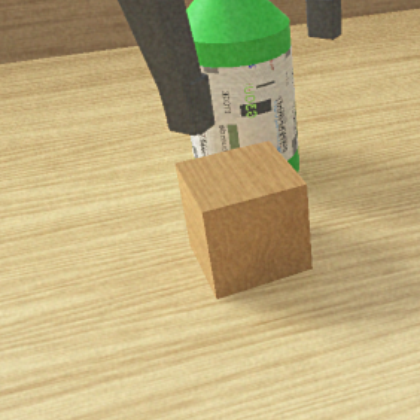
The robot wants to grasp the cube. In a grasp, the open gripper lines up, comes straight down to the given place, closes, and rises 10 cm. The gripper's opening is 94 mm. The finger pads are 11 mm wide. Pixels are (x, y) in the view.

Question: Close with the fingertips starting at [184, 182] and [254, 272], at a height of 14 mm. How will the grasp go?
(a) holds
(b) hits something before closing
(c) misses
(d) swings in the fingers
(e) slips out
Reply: a
